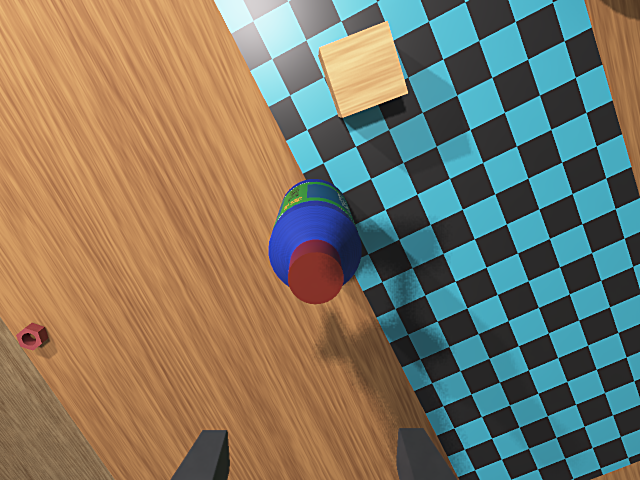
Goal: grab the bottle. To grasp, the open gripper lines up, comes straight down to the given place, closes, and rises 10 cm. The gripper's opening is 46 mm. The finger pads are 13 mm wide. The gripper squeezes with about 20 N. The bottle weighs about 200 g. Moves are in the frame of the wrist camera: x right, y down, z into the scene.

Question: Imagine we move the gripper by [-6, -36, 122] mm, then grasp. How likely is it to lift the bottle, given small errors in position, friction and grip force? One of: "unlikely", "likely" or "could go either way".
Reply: could go either way
